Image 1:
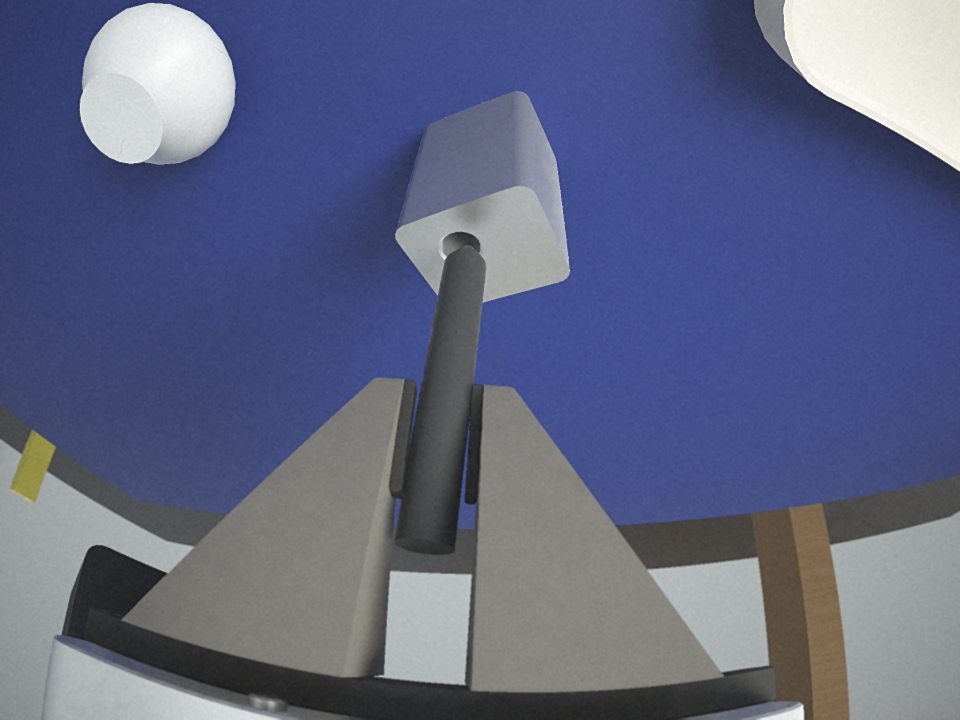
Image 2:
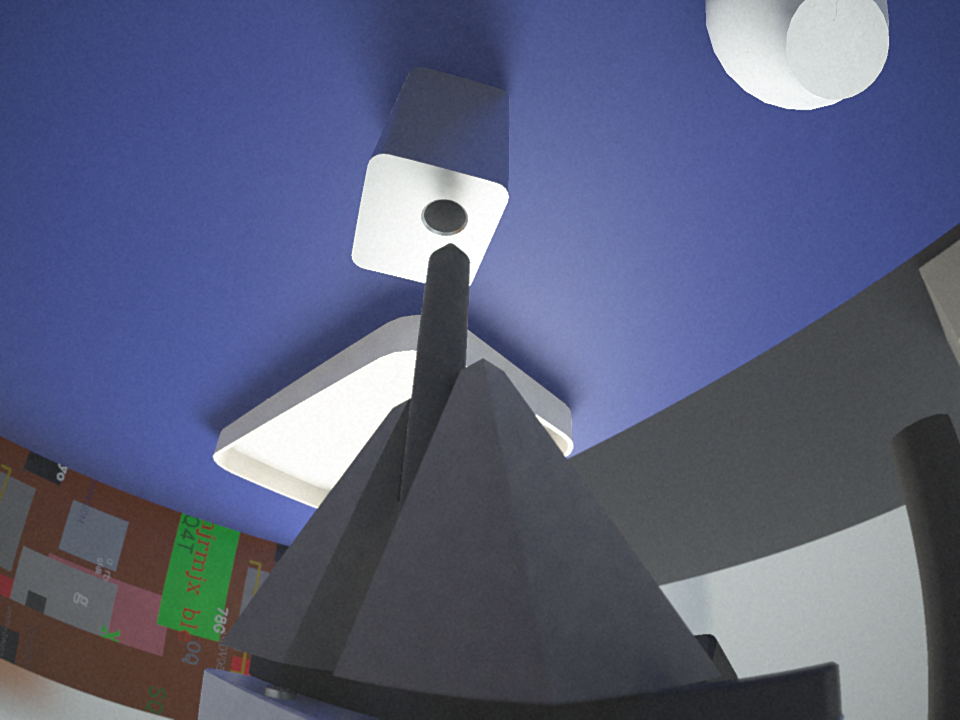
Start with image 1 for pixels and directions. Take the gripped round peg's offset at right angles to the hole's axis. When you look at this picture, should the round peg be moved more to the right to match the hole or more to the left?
left
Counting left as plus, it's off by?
-1.7 mm
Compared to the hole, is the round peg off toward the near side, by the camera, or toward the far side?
Toward the near side, 4.5 mm.
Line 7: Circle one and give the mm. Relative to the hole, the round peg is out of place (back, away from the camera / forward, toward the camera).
Forward, toward the camera, 4.5 mm
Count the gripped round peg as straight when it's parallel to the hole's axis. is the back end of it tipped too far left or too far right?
left
